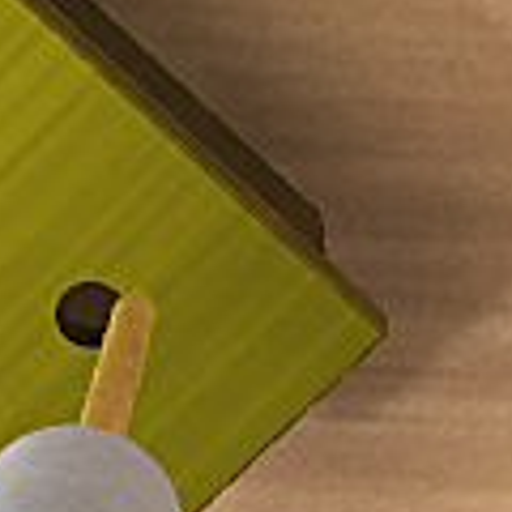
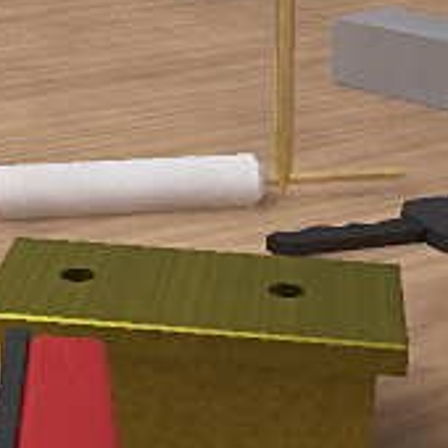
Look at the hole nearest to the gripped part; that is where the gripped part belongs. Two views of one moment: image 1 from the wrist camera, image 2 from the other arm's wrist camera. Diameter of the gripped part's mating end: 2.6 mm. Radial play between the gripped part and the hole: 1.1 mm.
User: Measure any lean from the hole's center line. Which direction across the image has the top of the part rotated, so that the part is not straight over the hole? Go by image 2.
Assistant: Left

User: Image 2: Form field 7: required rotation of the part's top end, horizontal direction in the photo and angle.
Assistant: Right, 3°

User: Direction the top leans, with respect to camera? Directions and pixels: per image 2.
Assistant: Toward the camera.

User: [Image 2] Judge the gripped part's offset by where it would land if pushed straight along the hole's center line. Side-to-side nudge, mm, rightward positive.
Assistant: 1 mm

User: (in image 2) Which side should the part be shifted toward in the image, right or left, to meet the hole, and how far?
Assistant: Right, 1 mm

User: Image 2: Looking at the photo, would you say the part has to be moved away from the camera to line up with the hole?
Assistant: No

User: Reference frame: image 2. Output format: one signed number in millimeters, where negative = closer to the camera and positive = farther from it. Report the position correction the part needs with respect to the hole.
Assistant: -7
